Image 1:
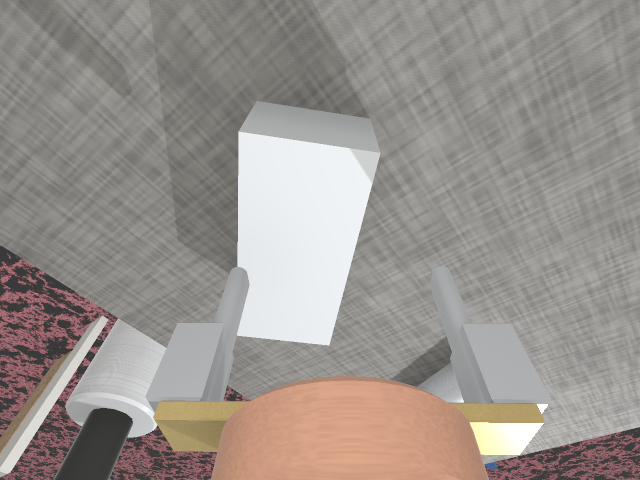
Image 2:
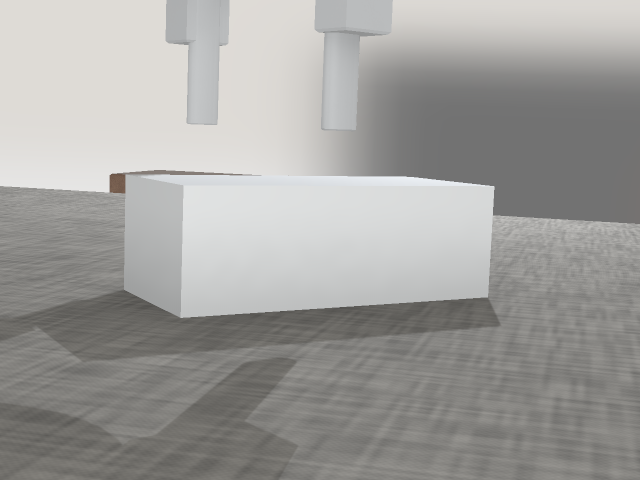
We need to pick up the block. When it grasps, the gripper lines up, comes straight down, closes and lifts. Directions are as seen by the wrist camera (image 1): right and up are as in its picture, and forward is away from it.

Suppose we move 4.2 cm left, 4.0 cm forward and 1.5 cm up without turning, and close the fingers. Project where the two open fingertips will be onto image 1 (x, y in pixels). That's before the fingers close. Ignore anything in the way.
(193, 245) and (339, 244)

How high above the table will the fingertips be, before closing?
2.7 cm

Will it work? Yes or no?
No
